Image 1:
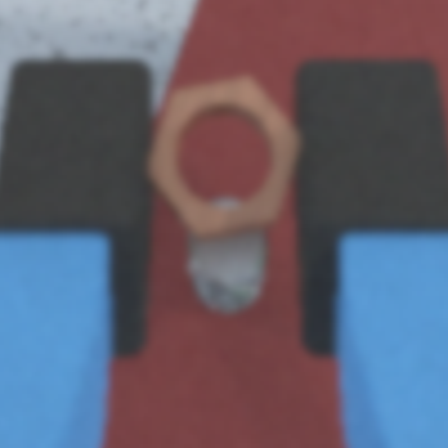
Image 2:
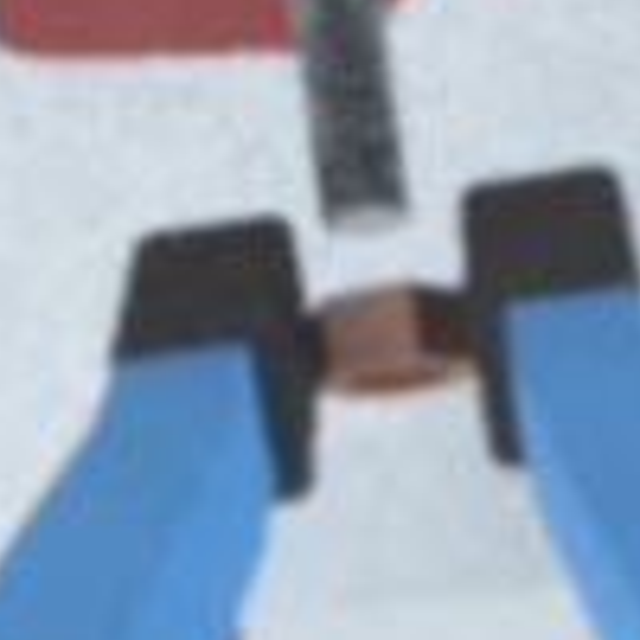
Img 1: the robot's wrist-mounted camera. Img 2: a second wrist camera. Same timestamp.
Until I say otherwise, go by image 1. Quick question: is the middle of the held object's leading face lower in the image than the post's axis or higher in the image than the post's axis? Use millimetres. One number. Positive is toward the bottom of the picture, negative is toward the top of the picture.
-4.6

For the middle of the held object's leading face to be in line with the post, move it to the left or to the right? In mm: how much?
0.3 mm right
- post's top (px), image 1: (228, 241)
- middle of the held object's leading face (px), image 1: (224, 165)
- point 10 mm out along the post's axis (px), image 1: (228, 223)
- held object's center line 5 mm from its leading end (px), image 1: (224, 154)
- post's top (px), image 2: (366, 224)
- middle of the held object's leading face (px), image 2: (386, 301)
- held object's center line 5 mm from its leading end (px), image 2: (397, 379)
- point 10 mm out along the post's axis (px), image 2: (386, 382)
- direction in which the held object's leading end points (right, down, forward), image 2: [-0.13, -0.96, 0.24]
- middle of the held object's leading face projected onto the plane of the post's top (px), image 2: (379, 243)
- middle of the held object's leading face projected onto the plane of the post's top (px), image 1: (224, 173)
